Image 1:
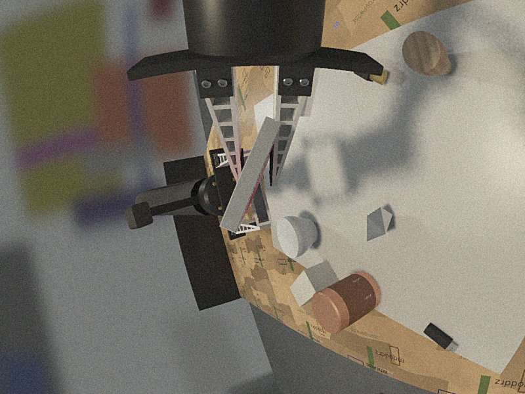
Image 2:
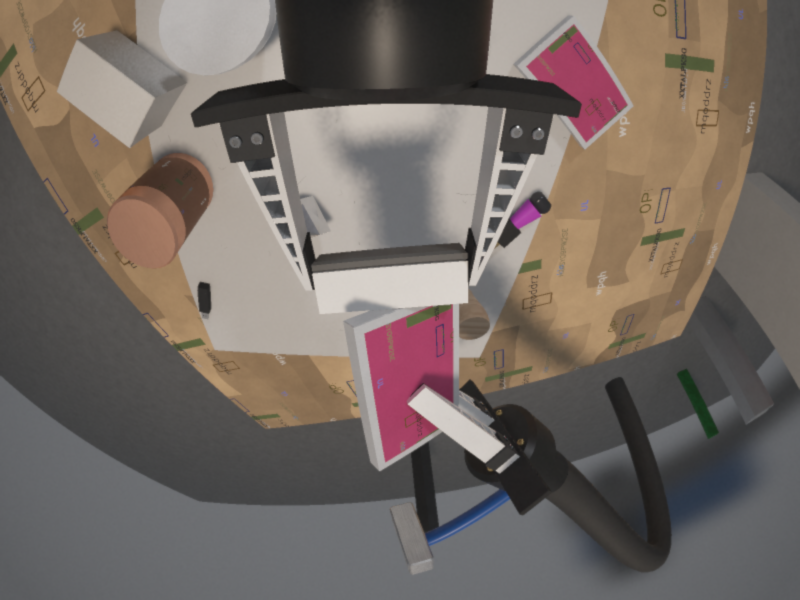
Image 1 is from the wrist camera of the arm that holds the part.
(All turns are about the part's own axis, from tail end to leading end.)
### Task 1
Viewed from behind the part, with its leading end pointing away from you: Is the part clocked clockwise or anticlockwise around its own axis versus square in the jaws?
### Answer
Clockwise

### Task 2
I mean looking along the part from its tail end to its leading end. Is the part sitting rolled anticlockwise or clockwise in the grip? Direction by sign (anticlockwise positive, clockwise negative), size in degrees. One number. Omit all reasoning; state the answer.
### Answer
-24
